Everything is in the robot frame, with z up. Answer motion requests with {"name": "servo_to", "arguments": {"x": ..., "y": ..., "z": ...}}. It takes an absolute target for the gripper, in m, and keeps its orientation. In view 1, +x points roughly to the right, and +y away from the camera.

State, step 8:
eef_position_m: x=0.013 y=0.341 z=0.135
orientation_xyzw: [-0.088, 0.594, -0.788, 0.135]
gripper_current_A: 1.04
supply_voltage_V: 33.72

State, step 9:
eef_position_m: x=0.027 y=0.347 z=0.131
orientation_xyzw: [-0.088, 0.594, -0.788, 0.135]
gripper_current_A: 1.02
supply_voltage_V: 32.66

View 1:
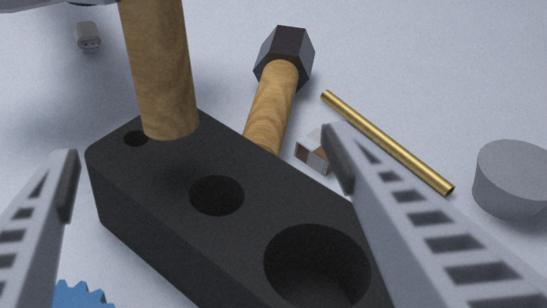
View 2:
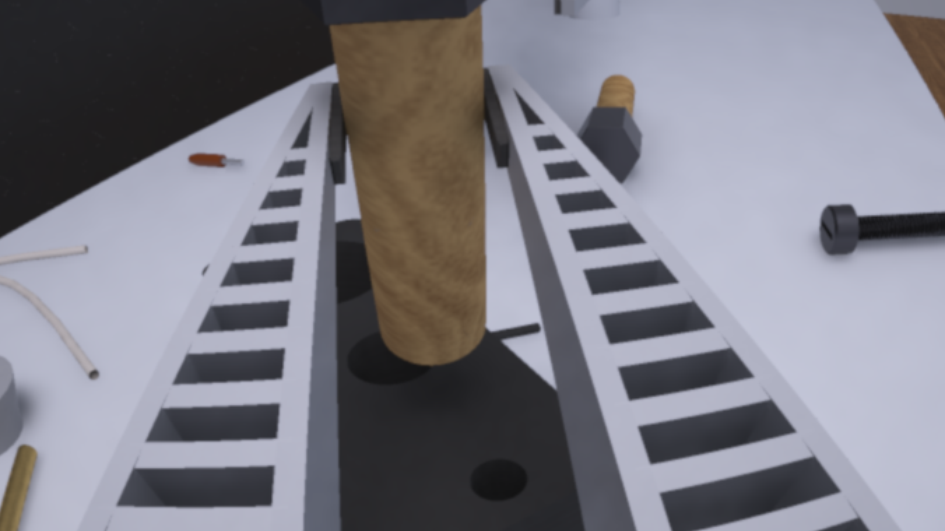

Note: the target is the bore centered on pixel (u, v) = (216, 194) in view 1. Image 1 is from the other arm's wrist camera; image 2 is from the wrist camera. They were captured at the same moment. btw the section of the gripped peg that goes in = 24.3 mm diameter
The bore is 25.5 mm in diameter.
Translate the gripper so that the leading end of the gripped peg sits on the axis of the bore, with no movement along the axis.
{"name": "servo_to", "arguments": {"x": 0.046, "y": 0.329, "z": 0.131}}

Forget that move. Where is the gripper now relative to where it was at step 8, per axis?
x=0.014 y=0.006 z=-0.004

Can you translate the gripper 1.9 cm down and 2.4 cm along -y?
{"name": "servo_to", "arguments": {"x": 0.027, "y": 0.323, "z": 0.112}}
